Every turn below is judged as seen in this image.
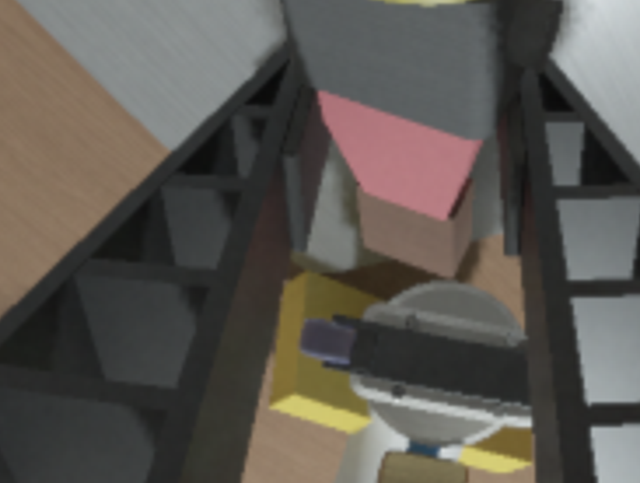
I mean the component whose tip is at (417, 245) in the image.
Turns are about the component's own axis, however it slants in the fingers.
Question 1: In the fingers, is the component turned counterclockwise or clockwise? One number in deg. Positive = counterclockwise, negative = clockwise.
-22

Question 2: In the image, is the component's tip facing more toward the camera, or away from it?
away

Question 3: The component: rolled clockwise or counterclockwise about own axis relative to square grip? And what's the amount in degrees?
clockwise, 22°
